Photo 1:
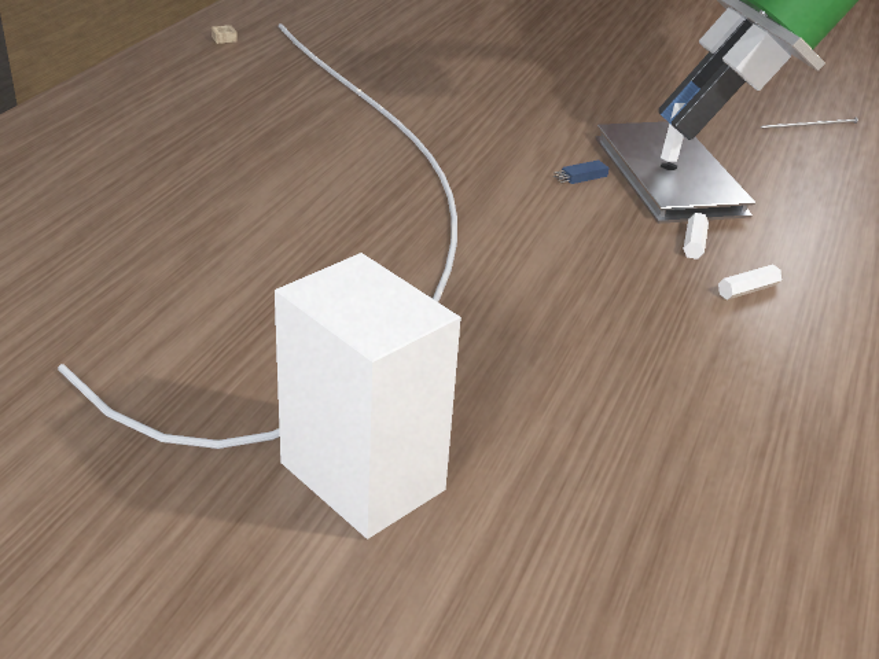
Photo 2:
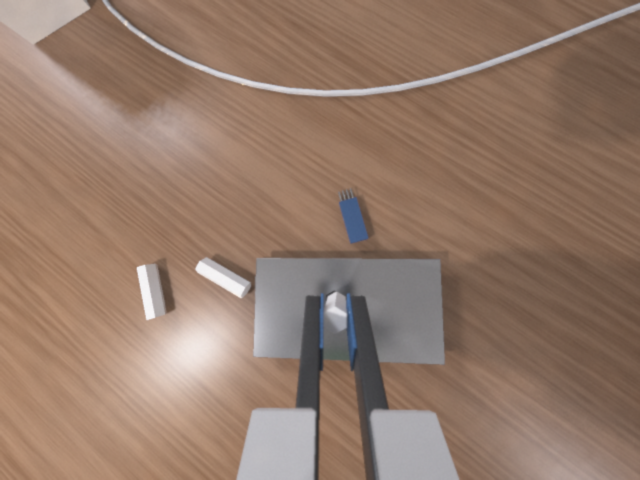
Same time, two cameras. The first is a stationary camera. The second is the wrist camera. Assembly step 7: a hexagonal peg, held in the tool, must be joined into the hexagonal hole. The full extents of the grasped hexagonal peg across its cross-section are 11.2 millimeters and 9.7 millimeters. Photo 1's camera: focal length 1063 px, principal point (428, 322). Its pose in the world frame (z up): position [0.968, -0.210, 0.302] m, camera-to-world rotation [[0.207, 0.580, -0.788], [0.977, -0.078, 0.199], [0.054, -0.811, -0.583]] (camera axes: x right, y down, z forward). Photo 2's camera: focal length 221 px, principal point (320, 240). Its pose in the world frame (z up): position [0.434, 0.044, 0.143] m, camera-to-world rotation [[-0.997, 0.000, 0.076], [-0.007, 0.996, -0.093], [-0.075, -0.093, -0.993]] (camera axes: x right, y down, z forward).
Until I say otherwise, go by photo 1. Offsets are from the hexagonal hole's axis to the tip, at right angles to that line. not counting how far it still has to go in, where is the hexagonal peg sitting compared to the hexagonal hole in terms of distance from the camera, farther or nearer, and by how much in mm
farther, 1.2 mm
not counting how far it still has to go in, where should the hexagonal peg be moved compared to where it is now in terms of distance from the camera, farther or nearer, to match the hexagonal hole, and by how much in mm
nearer, 1.2 mm
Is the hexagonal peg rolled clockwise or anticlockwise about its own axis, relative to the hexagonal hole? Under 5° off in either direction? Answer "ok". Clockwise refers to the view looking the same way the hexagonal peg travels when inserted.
ok
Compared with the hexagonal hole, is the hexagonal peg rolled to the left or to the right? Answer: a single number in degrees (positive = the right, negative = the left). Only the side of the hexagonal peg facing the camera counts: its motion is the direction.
0
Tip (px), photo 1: (669, 157)
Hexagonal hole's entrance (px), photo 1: (668, 166)
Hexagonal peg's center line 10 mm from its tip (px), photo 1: (673, 142)
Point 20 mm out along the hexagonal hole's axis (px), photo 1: (675, 136)
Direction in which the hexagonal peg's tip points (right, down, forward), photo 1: [-0.10, 0.80, 0.59]
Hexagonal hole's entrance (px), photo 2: (334, 300)
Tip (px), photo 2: (336, 301)
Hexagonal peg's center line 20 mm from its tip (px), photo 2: (335, 311)
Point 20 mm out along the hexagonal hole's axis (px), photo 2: (334, 307)
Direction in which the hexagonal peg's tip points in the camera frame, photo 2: [0.10, 0.05, 0.99]
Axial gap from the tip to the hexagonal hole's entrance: 5.0 mm
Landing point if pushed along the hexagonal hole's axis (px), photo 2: (336, 300)
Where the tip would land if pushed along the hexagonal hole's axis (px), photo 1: (667, 165)
